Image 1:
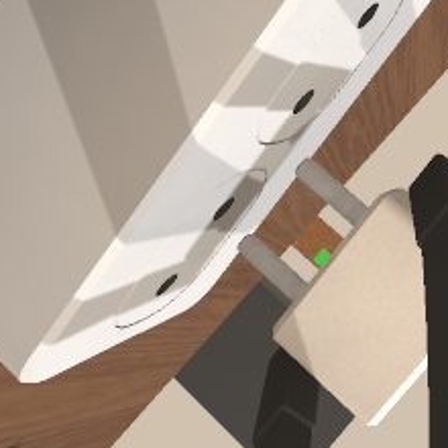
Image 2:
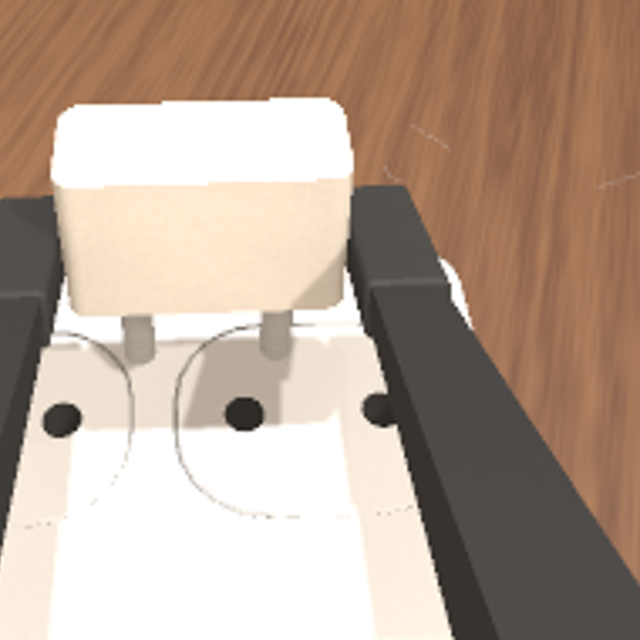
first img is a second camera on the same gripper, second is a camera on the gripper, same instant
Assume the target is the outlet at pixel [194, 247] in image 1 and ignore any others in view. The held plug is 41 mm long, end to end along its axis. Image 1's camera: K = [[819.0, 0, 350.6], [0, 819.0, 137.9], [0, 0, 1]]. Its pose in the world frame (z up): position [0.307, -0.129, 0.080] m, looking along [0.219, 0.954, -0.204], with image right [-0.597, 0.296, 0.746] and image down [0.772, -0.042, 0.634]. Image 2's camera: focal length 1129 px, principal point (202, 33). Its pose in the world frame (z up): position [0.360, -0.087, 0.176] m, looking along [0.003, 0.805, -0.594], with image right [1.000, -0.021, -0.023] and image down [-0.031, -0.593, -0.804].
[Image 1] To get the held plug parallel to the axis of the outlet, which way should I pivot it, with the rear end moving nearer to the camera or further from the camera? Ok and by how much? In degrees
0°
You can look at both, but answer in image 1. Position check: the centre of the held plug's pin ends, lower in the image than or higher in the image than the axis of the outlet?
Higher
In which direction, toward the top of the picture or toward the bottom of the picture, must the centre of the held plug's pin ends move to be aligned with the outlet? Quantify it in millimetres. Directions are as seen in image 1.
15.8 mm down
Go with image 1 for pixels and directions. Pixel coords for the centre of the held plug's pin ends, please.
(272, 203)
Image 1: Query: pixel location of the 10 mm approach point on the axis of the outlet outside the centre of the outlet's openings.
(233, 283)
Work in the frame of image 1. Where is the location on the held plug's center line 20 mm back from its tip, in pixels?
(350, 273)
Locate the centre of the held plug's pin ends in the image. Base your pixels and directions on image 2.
(208, 352)
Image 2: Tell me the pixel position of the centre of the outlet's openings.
(313, 412)
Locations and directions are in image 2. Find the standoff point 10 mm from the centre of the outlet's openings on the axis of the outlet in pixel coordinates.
(315, 366)
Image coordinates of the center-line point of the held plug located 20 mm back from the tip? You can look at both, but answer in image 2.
(205, 254)
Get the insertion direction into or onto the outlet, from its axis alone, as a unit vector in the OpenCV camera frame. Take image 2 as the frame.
[0.02, 0.80, 0.59]
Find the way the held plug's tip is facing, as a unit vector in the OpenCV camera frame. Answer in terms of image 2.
[0.02, 0.80, 0.59]
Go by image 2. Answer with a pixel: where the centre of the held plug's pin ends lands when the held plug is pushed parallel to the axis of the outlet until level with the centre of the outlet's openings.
(208, 375)
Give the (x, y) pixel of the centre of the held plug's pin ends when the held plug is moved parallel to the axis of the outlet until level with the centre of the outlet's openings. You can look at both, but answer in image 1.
(253, 186)
